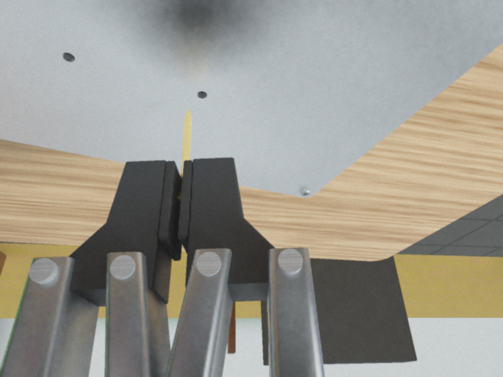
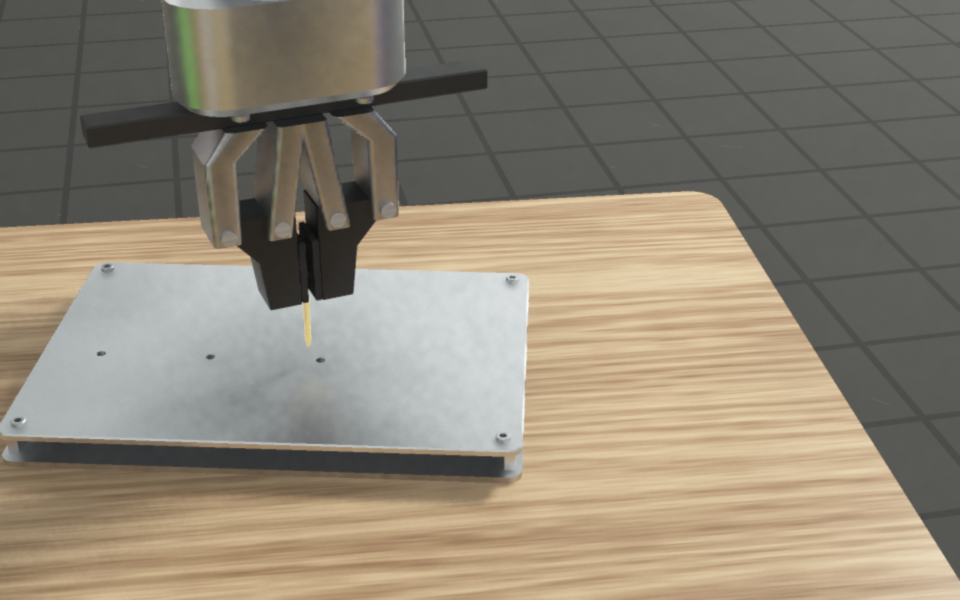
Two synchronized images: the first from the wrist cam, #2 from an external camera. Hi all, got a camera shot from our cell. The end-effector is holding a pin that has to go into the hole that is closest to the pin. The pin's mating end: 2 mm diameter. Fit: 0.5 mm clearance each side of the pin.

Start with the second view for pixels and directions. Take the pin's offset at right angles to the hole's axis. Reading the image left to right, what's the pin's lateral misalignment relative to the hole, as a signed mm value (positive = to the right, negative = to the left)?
-3.3 mm
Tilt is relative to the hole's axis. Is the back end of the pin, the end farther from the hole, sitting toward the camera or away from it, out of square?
Toward the camera
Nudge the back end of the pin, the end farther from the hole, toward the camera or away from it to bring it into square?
Away from it
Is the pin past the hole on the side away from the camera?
No
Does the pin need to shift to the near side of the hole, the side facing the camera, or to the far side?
far
